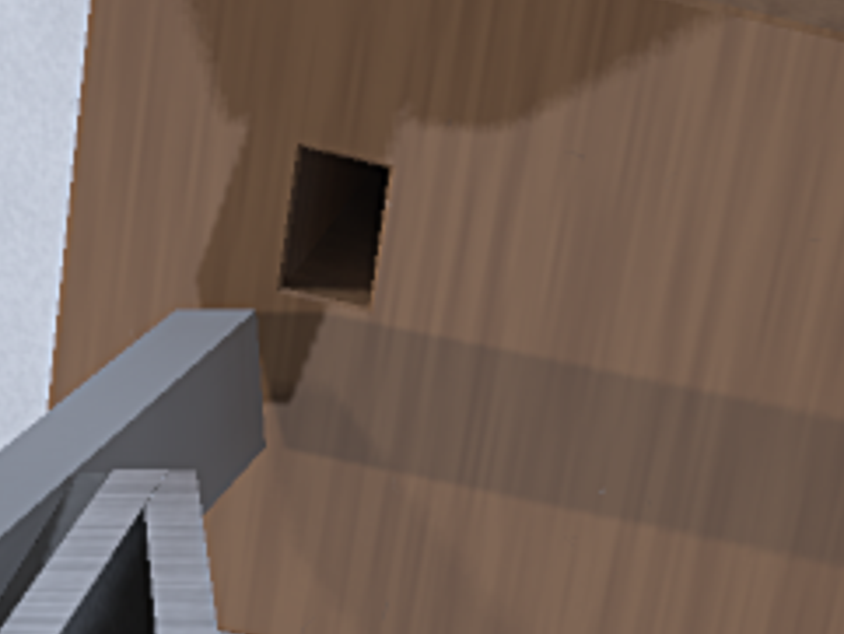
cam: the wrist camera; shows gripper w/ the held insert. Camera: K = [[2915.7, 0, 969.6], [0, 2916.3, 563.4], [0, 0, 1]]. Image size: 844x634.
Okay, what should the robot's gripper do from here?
Swing the held insert's tail end 2° to the left and 8° toward the bottom of the picture, pivoting on its tip. Turn it 13° clockwise, as seen from its tail end. Move the held insert 8 mm to the right and 10 mm toward the top of the picture. Then guide it straight in.
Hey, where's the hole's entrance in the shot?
(335, 229)
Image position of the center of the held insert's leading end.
(221, 378)
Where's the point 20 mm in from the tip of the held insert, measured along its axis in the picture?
(144, 451)
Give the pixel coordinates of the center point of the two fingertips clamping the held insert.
(42, 560)
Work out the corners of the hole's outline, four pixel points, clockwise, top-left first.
(301, 148), (390, 168), (368, 309), (281, 289)
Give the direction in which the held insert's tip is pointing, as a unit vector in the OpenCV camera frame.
[0.00, -0.29, 0.96]
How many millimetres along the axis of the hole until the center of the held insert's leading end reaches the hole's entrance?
4 mm
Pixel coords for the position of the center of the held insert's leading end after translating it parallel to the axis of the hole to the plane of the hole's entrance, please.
(235, 360)
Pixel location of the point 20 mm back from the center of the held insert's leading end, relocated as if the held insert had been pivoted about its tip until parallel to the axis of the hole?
(137, 490)
